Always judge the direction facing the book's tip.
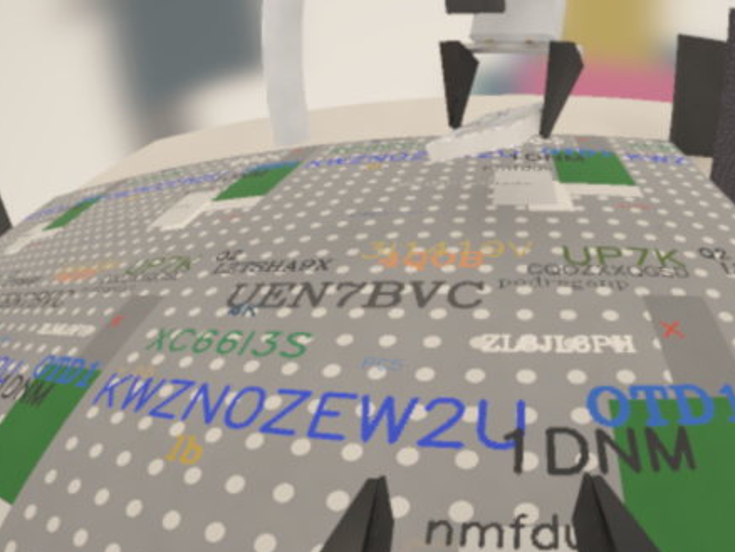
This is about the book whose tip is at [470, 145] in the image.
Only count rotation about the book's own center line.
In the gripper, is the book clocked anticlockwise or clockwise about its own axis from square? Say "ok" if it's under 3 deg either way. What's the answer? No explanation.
anticlockwise
